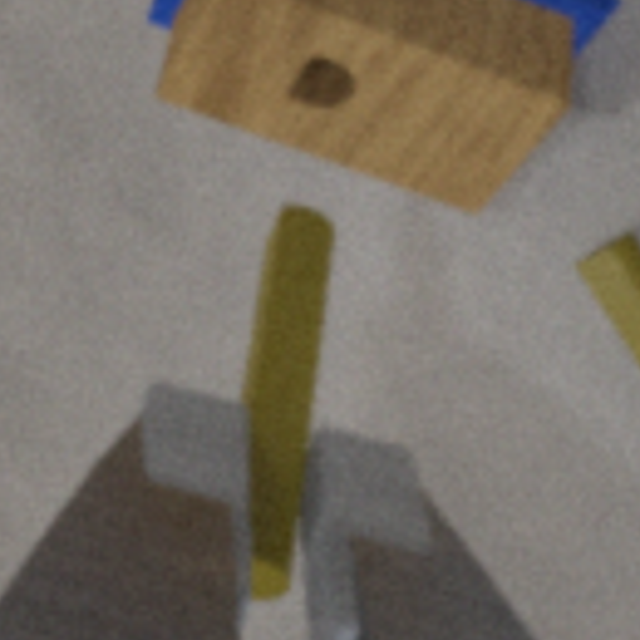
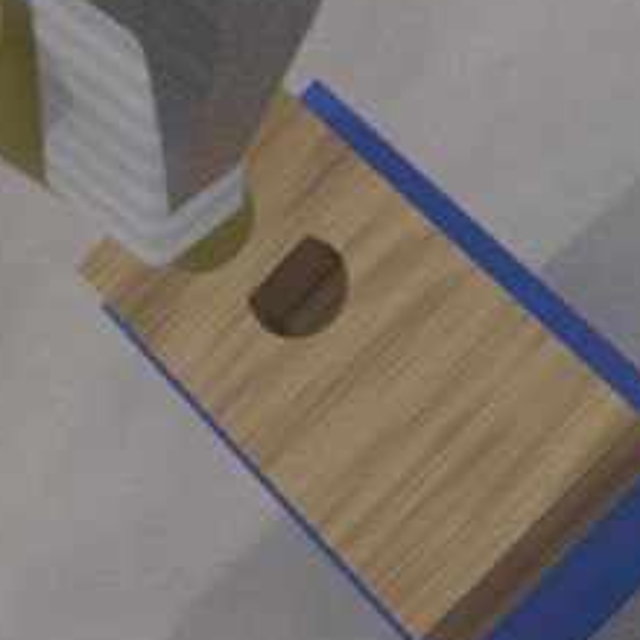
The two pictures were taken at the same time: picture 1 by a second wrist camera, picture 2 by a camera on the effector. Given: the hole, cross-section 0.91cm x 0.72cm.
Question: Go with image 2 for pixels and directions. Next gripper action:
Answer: Roll the grasped piece 7 deg clockwise, as seen from its rear end. Then slide it straight in.
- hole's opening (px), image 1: (318, 82)
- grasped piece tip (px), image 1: (296, 228)
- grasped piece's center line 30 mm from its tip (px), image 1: (260, 470)
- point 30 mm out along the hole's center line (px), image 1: (288, 286)
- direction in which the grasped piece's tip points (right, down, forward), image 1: [0.16, -0.70, 0.70]
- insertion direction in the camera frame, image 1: [0.16, -0.70, 0.70]
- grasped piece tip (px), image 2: (199, 217)
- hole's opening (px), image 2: (297, 286)
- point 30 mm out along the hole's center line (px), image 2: (160, 188)
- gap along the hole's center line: 22.2 mm
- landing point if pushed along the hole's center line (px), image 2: (296, 286)
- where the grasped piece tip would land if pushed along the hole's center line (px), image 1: (317, 82)
